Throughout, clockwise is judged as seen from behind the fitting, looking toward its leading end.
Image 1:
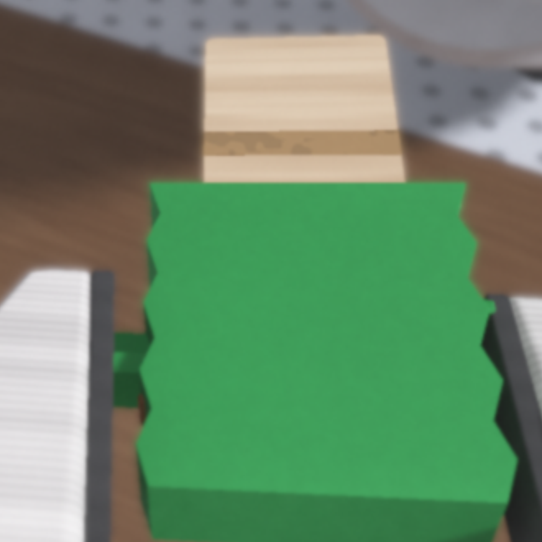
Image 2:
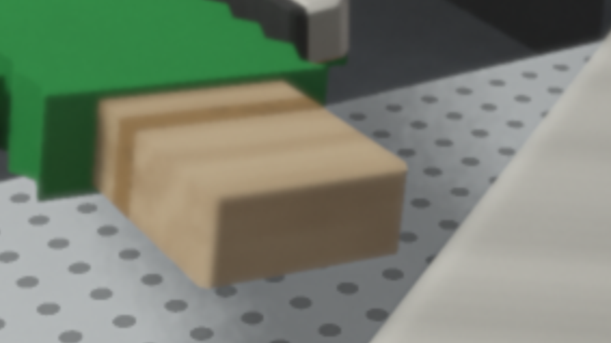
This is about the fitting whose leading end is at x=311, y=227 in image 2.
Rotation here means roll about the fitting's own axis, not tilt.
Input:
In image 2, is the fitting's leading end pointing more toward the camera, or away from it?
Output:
Toward

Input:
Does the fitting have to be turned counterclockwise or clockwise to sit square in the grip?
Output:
Clockwise

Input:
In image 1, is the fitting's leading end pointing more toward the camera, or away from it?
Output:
Away

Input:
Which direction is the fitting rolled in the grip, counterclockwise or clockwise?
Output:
Counterclockwise
